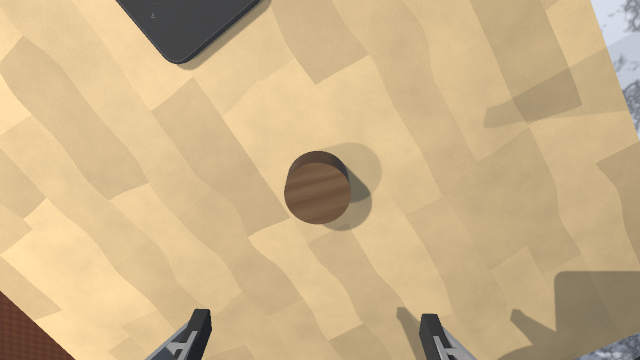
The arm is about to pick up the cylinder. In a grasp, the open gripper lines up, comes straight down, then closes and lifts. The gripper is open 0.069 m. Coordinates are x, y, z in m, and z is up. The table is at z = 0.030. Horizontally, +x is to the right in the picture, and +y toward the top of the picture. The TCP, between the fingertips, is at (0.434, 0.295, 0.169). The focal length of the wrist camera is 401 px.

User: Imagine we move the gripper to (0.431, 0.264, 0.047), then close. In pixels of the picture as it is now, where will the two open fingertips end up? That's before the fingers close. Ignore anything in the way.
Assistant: (261, 228) and (368, 230)

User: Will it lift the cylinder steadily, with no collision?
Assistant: No.

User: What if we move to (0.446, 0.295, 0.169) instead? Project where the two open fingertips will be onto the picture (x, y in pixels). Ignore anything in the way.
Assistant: (246, 319) and (454, 324)

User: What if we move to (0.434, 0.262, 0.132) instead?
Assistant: (240, 321) and (394, 324)

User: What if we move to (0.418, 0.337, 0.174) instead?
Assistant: (136, 211) and (382, 216)

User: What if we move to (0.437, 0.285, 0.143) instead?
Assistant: (239, 294) and (411, 298)

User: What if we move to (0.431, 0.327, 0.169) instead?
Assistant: (191, 232) and (420, 237)

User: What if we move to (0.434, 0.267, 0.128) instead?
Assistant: (241, 307) and (393, 310)

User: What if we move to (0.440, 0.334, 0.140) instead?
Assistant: (236, 176) and (426, 180)

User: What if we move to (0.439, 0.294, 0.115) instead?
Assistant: (252, 240) and (402, 243)
